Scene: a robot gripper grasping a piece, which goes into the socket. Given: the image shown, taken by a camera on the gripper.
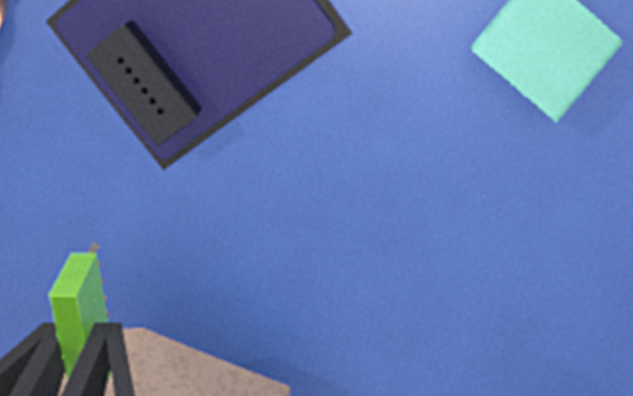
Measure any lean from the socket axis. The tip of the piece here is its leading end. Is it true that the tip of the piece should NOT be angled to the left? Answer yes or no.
yes
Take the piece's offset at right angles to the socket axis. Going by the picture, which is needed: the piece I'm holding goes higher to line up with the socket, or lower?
higher
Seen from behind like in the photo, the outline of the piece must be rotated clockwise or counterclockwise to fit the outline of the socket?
counterclockwise
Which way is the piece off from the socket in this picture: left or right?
right
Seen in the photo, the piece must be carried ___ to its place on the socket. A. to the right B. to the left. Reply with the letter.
B
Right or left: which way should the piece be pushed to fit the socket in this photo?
It should be pushed to the left.
